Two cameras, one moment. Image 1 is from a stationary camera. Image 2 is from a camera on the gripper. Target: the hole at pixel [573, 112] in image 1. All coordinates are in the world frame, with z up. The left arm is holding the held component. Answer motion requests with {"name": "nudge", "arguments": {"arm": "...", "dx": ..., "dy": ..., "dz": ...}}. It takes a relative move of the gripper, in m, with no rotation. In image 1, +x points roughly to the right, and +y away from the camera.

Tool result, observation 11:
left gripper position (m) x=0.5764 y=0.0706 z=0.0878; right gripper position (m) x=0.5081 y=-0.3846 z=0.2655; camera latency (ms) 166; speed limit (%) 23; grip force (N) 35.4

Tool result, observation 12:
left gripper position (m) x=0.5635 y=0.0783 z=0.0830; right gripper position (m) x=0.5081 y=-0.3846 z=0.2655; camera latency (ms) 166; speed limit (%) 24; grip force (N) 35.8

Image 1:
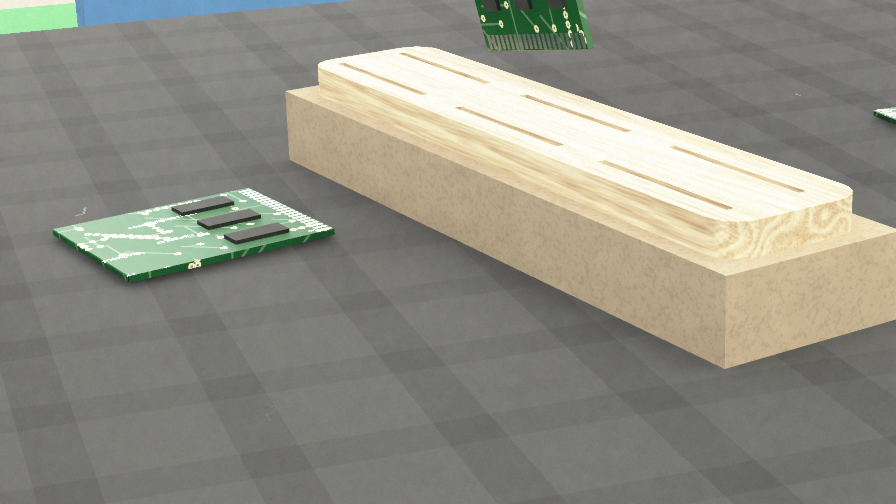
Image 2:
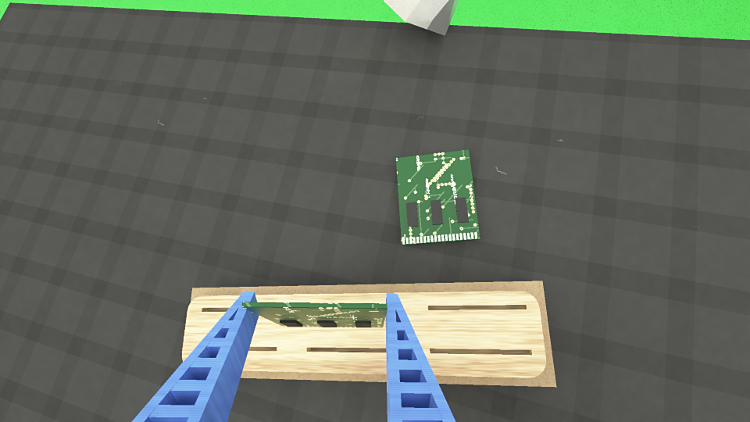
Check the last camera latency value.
166 ms
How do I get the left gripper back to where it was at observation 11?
{"name": "nudge", "arguments": {"arm": "left", "dx": 0.0129, "dy": -0.0077, "dz": 0.0048}}
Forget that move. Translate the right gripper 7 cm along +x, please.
{"name": "nudge", "arguments": {"arm": "right", "dx": 0.0700, "dy": 0.0000, "dz": 0.0000}}
